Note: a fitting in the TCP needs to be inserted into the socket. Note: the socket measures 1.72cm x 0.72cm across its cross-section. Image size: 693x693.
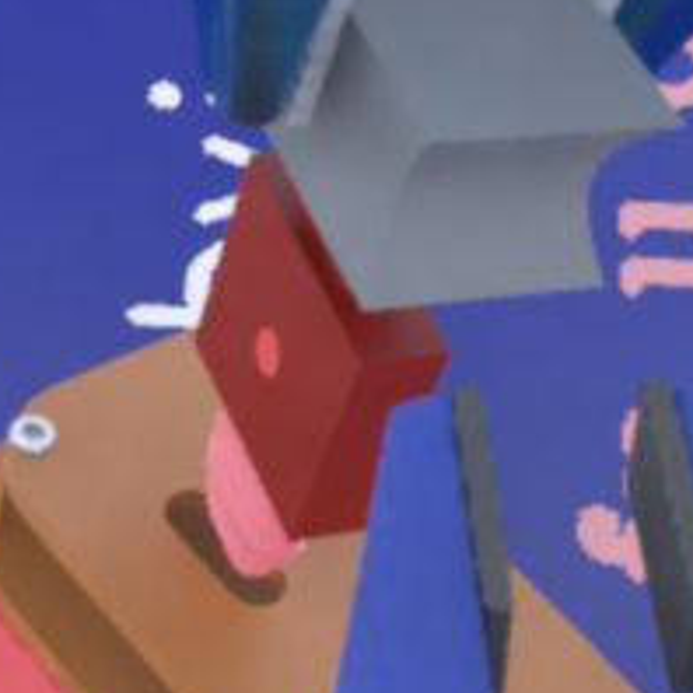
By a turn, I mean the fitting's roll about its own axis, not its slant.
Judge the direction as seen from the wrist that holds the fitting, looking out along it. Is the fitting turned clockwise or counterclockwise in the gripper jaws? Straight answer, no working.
counterclockwise

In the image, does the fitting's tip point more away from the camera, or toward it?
away

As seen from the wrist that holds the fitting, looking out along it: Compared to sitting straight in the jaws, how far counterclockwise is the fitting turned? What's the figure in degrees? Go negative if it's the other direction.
+3
